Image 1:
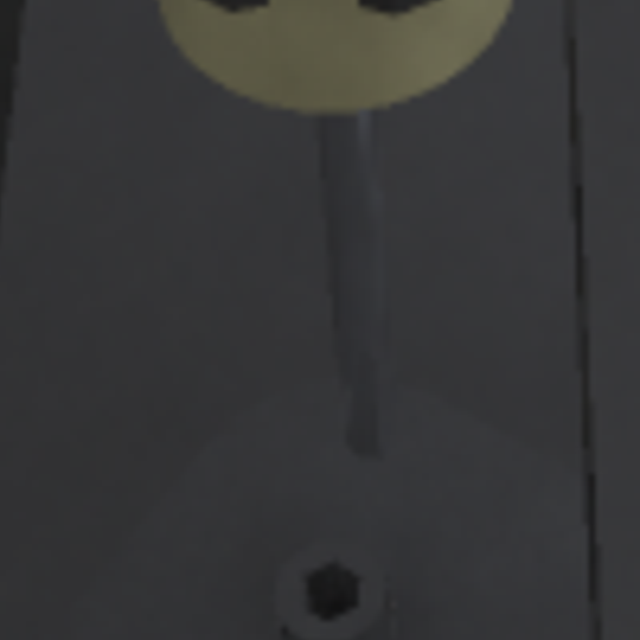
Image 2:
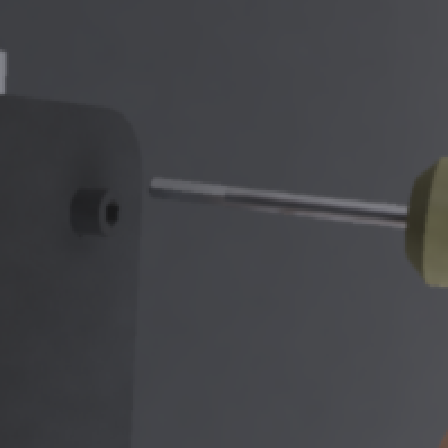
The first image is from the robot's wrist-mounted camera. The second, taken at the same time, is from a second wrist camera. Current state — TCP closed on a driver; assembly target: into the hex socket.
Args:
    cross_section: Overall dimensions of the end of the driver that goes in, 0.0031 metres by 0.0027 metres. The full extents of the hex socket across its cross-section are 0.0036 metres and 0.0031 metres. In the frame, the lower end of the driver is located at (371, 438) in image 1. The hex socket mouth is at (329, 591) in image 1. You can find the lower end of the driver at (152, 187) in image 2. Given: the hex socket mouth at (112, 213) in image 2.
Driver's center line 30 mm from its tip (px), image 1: (343, 78)
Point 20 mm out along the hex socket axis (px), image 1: (270, 372)
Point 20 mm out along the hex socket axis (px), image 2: (268, 222)
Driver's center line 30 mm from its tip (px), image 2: (378, 213)
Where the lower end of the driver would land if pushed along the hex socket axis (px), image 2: (145, 187)
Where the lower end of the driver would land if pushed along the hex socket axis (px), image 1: (373, 448)
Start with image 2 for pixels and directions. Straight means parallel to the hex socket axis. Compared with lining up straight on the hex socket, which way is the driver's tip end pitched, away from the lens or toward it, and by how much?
Toward the lens, 5°
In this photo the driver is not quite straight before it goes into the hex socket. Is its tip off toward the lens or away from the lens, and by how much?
Toward the lens, 5°
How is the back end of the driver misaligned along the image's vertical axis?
Tilted down
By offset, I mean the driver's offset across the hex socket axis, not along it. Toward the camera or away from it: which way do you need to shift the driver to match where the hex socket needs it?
Toward
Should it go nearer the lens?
Yes
